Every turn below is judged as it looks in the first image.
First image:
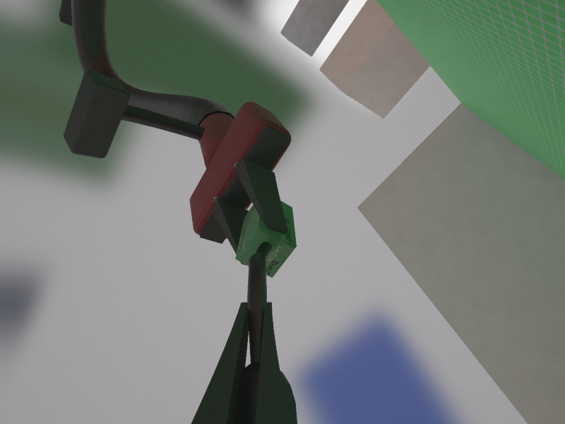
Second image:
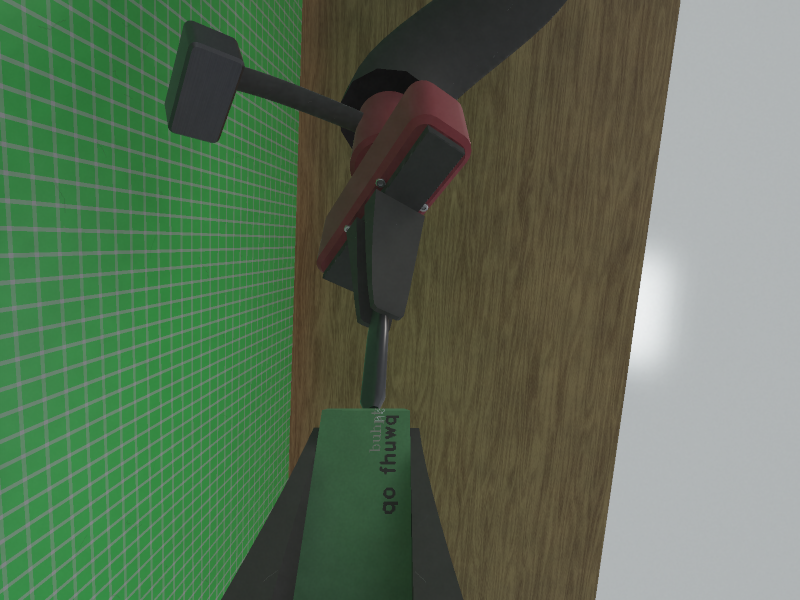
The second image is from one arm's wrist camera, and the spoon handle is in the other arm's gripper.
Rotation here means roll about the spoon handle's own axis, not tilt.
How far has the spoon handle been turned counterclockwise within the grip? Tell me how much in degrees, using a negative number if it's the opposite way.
13
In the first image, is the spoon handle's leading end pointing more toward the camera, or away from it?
Away
